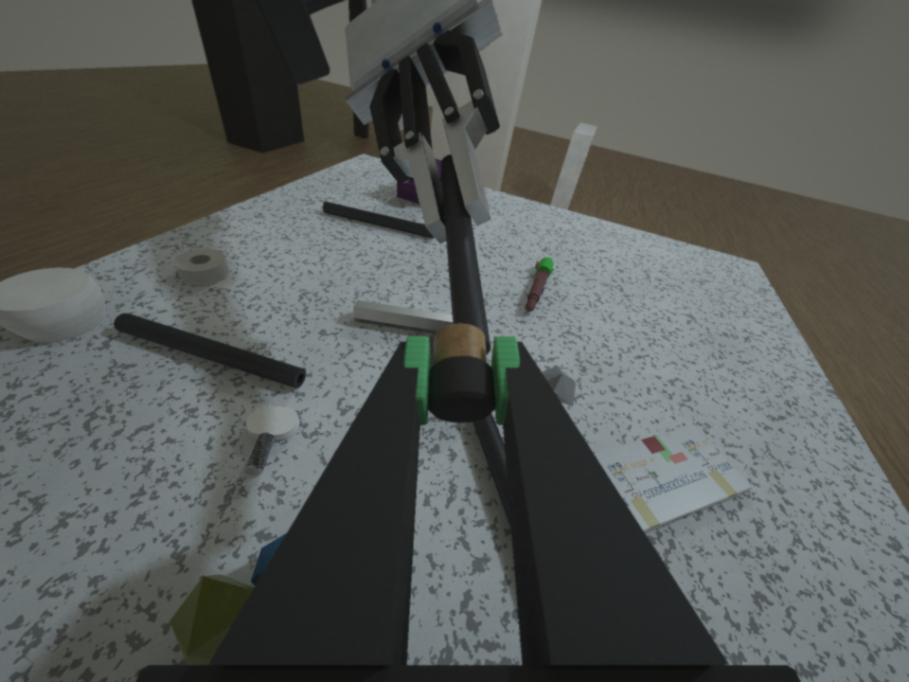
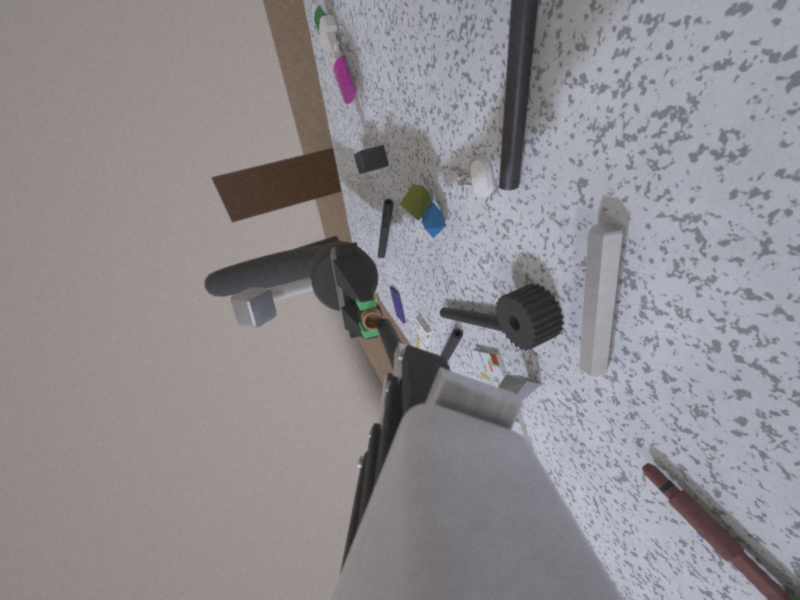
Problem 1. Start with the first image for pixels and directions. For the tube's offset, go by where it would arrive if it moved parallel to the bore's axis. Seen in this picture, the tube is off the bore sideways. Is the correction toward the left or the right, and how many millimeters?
Toward the left, 4 mm

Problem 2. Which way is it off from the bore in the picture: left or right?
Right

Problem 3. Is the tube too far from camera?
Yes

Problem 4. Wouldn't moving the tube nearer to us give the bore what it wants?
Yes

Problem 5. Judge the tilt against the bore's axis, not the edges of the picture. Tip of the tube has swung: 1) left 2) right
2

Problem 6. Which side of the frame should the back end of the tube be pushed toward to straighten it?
Right

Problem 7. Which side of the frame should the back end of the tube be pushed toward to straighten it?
Right
